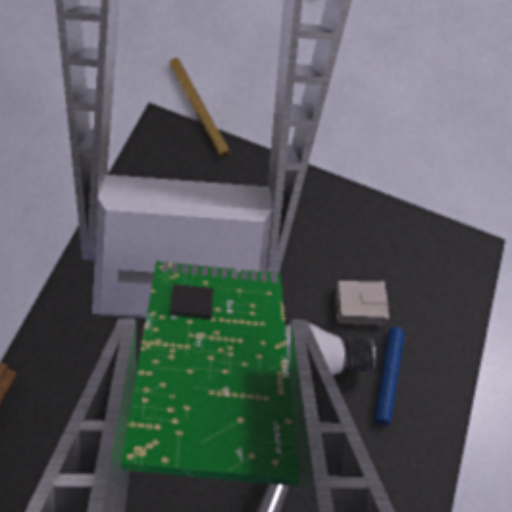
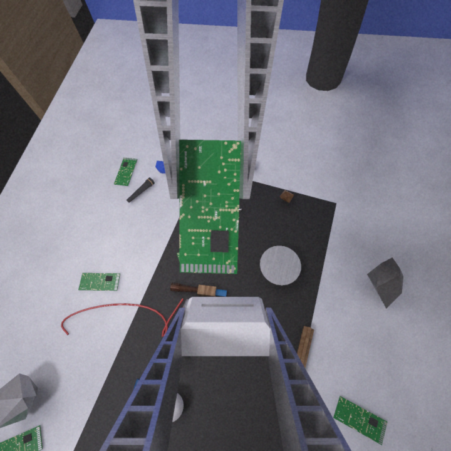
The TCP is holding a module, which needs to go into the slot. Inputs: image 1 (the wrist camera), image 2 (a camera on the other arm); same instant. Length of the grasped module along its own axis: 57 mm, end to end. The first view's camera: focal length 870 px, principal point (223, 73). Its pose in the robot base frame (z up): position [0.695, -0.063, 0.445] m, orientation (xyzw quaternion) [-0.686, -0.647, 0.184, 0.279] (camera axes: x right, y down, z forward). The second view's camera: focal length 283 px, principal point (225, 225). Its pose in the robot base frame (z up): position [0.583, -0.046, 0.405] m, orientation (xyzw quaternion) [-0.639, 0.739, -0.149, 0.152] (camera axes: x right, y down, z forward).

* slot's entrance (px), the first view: (175, 280)
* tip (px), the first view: (217, 270)
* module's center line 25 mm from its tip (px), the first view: (215, 342)
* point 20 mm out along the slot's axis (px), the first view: (171, 326)
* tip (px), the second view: (208, 272)
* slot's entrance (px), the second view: (227, 305)
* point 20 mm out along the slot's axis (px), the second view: (227, 268)
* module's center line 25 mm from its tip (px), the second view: (209, 216)
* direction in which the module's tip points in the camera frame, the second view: [-0.02, 0.99, 0.17]
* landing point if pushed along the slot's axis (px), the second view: (209, 321)
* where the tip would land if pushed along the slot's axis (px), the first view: (217, 220)
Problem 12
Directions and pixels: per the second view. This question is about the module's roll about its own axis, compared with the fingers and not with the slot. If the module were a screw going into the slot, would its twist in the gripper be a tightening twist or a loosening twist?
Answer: It would be a tightening twist of 5.2 degrees.
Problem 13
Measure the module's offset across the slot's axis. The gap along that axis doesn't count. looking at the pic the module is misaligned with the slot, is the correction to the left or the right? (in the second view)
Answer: to the right
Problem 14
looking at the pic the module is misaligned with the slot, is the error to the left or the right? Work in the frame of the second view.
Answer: to the left
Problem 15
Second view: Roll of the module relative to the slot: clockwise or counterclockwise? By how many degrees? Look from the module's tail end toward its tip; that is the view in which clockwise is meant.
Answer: 1.2° clockwise
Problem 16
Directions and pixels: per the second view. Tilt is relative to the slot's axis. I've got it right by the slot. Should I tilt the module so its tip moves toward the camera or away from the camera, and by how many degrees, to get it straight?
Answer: Tip away from the camera, 1.8°
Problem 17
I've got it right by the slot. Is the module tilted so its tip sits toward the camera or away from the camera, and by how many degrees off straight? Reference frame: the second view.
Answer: Tip toward the camera, 1.8°
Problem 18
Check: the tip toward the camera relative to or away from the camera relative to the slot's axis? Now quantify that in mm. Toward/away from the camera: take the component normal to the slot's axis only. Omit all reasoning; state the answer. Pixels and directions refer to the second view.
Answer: 15.7 mm toward
